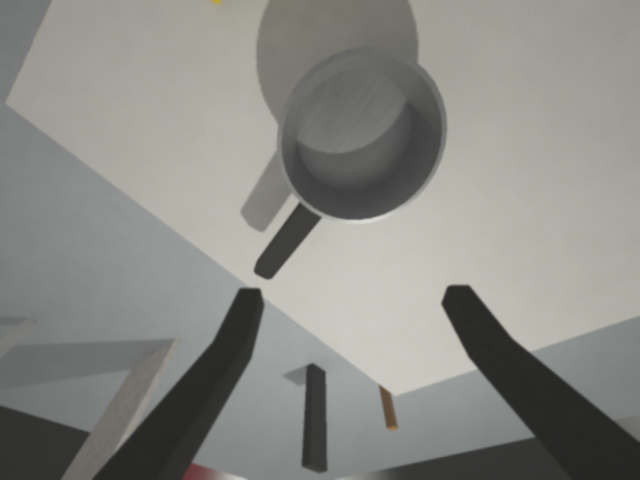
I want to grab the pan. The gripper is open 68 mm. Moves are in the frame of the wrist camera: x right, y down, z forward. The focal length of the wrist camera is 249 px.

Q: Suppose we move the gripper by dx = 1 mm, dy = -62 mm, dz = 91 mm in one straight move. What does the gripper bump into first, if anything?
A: Nothing

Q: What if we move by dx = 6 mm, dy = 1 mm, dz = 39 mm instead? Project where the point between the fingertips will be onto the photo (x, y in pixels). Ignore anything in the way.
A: [353, 281]

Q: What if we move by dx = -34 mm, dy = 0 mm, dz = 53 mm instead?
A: [283, 276]
